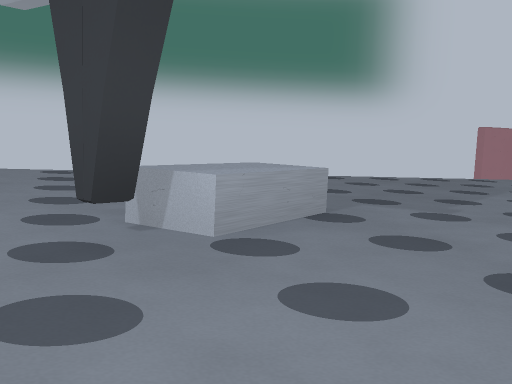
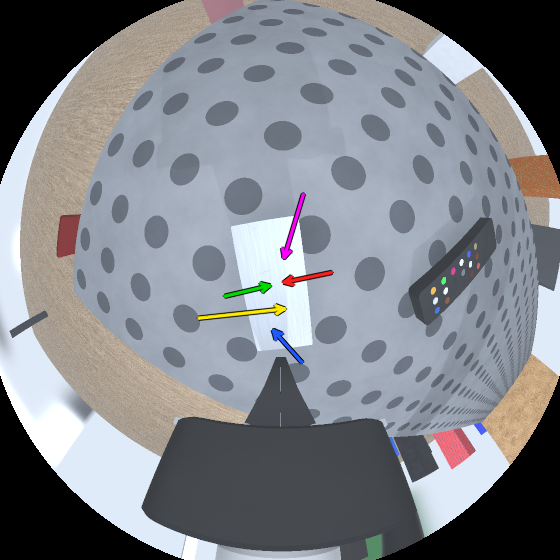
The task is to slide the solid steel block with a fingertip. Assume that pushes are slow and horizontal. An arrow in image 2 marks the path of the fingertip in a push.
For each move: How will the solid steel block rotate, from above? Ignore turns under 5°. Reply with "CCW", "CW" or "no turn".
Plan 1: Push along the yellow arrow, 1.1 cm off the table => CCW
